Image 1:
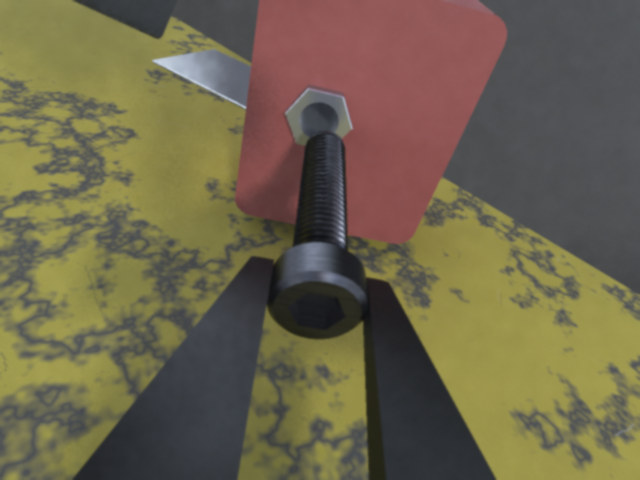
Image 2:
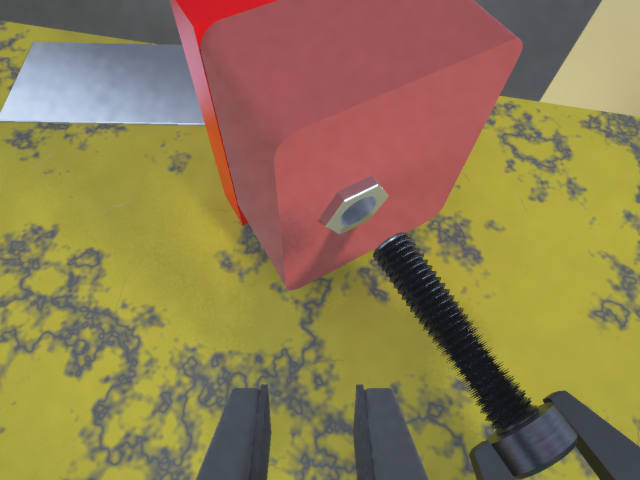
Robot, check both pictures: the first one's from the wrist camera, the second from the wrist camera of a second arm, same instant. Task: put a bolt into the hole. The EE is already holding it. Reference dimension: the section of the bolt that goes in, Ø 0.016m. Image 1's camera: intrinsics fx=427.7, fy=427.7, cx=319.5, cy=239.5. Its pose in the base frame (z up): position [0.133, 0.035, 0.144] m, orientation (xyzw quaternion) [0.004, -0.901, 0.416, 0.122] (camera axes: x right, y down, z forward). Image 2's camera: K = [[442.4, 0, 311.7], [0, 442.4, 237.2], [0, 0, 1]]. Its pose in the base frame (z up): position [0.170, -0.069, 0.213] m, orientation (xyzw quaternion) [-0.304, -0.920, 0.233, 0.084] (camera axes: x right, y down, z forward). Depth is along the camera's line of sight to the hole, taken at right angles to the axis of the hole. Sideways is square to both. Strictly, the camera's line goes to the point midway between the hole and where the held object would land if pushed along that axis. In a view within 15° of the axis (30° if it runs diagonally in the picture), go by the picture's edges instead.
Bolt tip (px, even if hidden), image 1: (325, 148)
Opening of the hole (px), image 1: (318, 121)
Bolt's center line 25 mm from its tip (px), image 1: (323, 183)
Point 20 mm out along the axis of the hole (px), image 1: (317, 143)
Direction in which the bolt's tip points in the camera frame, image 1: [0.03, -0.64, 0.76]
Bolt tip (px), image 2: (389, 244)
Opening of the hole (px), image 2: (358, 211)
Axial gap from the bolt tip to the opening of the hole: 16.7 mm
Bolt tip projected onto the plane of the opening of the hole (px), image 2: (365, 211)
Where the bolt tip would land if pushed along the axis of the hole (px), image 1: (325, 129)

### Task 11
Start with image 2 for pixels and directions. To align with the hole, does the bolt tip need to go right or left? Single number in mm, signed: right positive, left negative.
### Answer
-2.2

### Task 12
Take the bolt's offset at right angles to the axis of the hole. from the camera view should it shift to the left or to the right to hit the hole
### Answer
to the left

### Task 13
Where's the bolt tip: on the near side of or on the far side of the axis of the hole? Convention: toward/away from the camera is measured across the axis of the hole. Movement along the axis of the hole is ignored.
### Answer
Far side

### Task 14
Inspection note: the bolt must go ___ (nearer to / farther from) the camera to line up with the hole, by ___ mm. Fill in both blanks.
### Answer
Nearer to, 4.1 mm
